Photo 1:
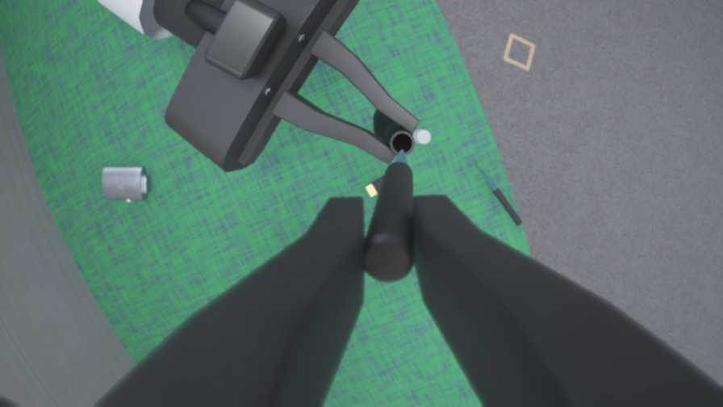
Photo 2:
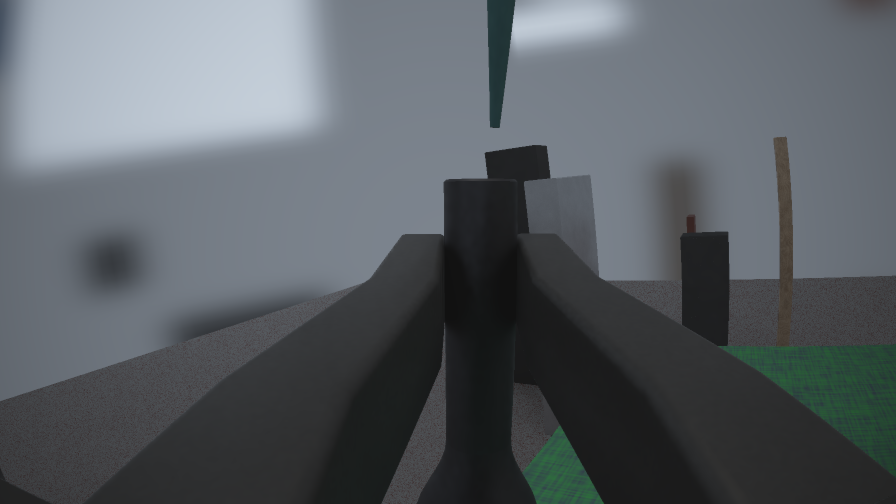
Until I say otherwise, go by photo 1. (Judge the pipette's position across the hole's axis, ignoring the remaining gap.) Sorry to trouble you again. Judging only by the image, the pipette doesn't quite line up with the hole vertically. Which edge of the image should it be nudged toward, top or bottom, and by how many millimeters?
Top, 2.6 mm
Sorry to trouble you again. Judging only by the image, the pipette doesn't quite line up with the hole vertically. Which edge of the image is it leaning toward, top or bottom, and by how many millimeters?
Bottom, 2.6 mm
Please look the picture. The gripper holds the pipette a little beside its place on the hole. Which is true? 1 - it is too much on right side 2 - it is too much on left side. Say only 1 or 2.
2
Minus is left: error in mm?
-0.8 mm
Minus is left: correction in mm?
0.8 mm
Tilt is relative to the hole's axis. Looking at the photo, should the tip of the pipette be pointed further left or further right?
It should be pointed further left.
